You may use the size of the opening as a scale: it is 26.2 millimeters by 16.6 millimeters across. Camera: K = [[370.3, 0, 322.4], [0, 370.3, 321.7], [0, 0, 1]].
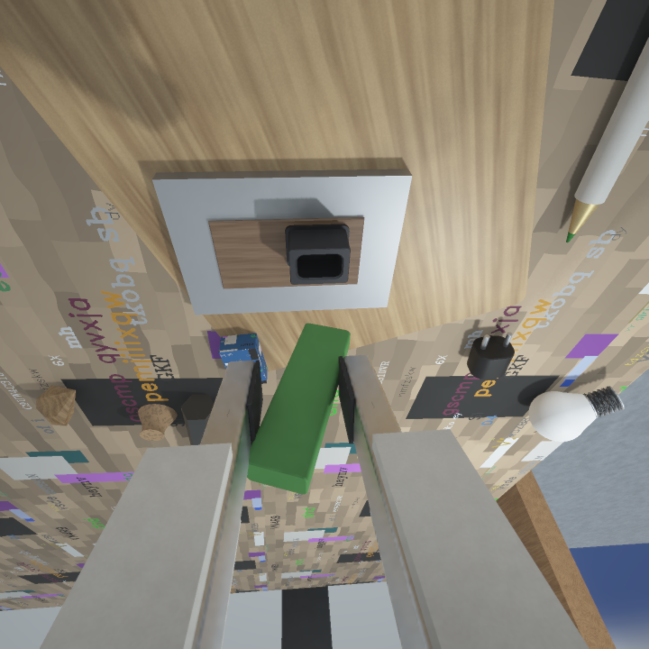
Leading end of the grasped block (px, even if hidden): (327, 335)
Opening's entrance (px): (319, 267)
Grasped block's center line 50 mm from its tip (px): (295, 422)
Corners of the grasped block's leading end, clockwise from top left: (305, 322), (349, 330), (348, 348), (306, 340)
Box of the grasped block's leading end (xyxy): [305, 322, 349, 348]
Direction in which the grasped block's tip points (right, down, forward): [0.25, -0.63, 0.74]
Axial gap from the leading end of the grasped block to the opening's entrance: 55.3 mm
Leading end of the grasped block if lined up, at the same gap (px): (327, 337)
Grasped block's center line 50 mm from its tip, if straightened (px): (338, 431)
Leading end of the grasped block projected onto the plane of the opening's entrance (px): (319, 265)
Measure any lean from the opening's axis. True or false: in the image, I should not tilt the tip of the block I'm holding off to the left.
False
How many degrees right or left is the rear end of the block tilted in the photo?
18° left.
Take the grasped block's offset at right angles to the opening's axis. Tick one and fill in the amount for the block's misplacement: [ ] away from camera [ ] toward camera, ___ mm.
Toward camera, 1.3 mm
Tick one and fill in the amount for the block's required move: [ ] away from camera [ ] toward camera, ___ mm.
Away from camera, 1.3 mm
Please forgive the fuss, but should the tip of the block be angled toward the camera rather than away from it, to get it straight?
Yes
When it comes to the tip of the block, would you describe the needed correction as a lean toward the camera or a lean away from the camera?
Toward
